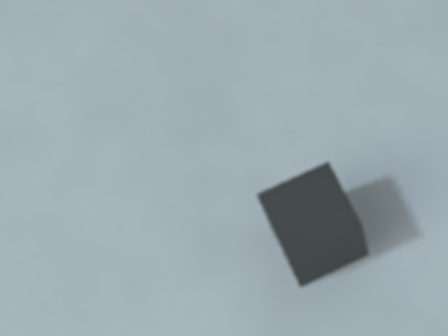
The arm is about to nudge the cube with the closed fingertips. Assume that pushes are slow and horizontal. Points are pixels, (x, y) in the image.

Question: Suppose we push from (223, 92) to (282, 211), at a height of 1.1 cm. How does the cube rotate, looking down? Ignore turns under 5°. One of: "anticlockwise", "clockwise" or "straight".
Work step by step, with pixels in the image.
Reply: In the image, it goes mostly down.
The center of mass is at (314, 225).
The push's line passes left of the center of mass.
Pushing down, left of the center of mass, turns it counterclockwise.
Answer: anticlockwise
